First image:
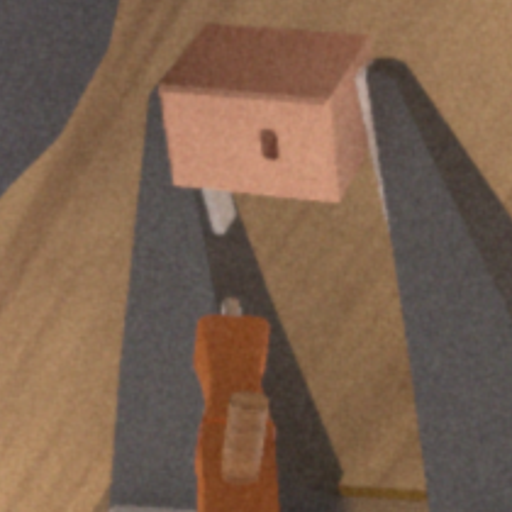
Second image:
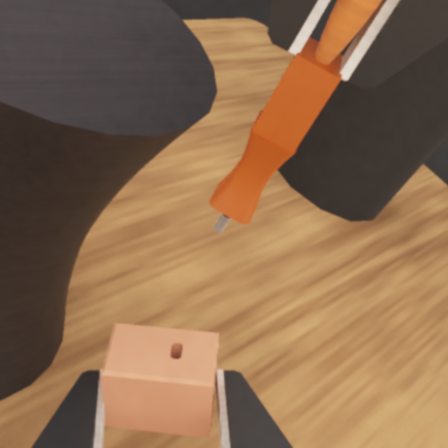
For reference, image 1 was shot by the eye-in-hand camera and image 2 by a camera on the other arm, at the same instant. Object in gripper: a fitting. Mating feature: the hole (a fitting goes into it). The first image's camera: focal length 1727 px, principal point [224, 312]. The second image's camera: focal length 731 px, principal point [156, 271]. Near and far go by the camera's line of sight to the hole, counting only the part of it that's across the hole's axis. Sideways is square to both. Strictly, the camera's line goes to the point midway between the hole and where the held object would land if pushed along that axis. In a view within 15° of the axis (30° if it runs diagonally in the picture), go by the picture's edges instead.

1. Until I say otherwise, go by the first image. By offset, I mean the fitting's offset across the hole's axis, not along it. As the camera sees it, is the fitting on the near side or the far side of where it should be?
the near side
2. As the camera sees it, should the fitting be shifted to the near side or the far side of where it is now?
the far side
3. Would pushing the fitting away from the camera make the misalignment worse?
No
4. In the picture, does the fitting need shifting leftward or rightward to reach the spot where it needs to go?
It needs shifting leftward.
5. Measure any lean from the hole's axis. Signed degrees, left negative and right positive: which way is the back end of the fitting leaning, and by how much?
+20°
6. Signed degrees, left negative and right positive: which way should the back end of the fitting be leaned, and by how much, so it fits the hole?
-20°
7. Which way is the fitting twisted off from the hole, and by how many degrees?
Clockwise, 12°
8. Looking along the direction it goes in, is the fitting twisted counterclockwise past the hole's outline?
No.
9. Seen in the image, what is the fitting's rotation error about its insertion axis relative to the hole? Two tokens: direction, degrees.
clockwise 12
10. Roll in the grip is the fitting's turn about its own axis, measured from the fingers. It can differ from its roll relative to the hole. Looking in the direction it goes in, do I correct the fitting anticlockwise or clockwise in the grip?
anticlockwise
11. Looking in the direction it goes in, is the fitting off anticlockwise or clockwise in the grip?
clockwise
